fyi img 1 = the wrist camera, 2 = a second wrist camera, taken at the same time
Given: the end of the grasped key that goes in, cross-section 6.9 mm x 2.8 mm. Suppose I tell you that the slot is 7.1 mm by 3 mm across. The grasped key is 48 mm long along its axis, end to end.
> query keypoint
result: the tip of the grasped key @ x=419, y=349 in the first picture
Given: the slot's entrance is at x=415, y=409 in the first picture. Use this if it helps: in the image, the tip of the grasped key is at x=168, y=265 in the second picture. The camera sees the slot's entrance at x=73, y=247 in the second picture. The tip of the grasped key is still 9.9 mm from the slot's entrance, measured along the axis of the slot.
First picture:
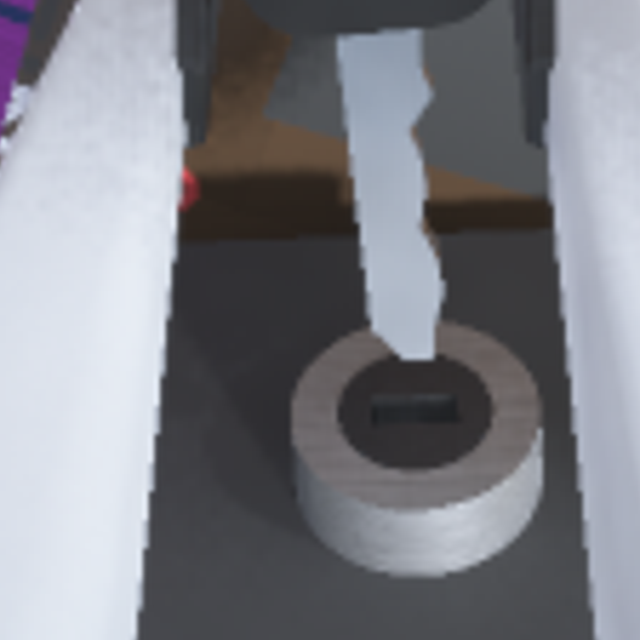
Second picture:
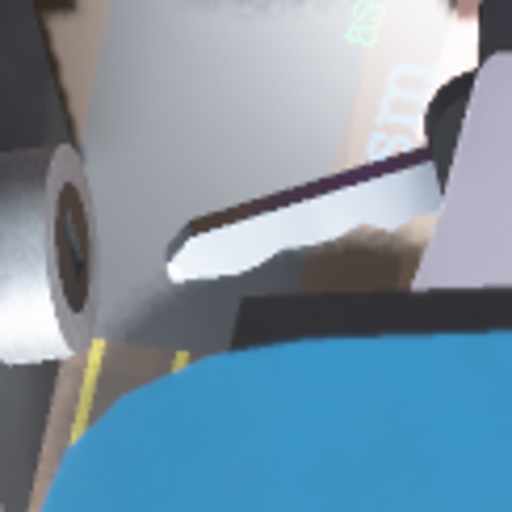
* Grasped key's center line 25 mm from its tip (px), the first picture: x=384, y=53
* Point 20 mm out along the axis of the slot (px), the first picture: x=405, y=209
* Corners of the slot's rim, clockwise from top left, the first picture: x=372, y=397, x=457, y=394, x=459, y=422, x=372, y=425
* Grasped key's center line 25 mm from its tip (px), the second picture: x=411, y=187
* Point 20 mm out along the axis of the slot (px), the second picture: x=271, y=217
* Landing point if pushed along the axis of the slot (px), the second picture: x=67, y=280
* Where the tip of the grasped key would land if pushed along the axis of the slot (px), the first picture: x=423, y=448

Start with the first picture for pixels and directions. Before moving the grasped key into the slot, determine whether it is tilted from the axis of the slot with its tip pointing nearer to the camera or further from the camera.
Nearer

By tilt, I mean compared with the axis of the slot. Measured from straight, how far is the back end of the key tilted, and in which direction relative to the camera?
9.8°, away from the camera

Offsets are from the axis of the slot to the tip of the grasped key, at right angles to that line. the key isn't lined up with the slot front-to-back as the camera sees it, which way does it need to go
back, away from the camera

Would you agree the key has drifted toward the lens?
Yes

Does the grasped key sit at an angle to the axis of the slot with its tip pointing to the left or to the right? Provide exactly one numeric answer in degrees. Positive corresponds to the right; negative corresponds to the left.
3.8

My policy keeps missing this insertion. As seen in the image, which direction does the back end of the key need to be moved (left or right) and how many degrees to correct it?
Right, 3.8 degrees
